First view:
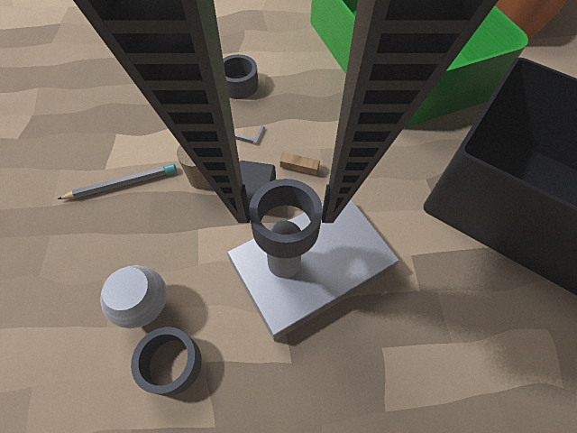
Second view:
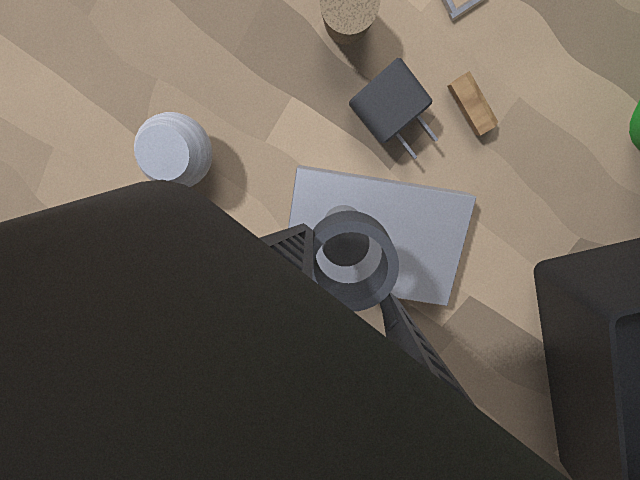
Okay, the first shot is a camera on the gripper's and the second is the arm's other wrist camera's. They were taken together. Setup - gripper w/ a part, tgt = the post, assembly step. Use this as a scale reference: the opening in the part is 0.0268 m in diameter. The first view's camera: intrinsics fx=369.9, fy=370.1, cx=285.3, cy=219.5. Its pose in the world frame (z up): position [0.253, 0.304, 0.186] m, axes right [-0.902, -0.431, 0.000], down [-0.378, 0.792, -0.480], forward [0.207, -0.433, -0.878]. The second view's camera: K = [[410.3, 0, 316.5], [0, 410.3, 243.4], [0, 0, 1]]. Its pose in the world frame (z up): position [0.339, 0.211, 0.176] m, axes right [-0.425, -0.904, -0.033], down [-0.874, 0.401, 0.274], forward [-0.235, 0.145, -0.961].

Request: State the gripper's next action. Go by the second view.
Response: It's lined up and straight, so guide it straight on.
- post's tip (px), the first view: (283, 237)
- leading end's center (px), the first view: (285, 227)
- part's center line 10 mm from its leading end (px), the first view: (285, 218)
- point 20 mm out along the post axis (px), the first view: (283, 219)
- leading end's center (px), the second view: (348, 252)
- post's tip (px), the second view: (345, 243)
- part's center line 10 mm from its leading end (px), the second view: (349, 260)
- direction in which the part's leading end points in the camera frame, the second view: [0.03, -0.28, 0.96]
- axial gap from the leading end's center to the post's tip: 11 mm
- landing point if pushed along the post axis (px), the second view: (347, 245)
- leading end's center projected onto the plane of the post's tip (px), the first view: (285, 236)
